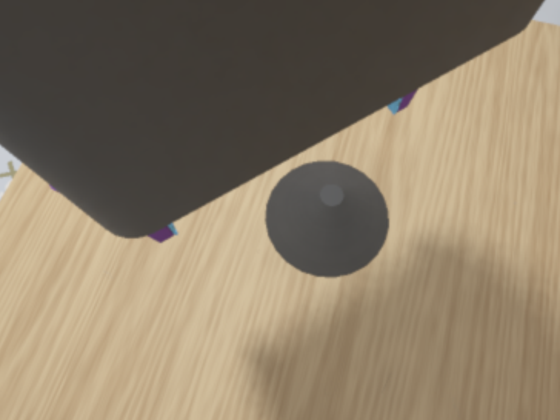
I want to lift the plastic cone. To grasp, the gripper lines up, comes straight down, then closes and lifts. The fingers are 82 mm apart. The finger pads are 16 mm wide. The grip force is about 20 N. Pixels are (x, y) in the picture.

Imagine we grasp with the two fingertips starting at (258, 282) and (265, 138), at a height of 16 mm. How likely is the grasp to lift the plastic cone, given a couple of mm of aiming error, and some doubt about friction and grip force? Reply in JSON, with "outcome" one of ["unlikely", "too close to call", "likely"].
{"outcome": "unlikely"}
